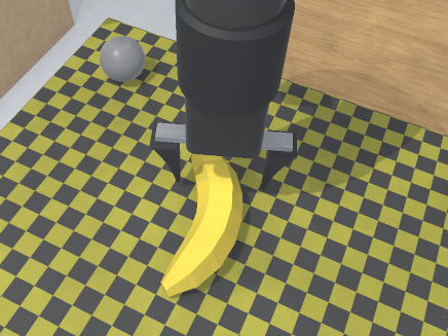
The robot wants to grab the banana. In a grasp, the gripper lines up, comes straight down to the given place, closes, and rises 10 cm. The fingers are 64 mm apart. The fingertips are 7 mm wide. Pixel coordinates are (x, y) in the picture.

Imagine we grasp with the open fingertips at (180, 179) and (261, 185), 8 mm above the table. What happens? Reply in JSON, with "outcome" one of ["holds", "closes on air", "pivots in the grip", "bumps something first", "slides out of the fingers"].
{"outcome": "holds"}
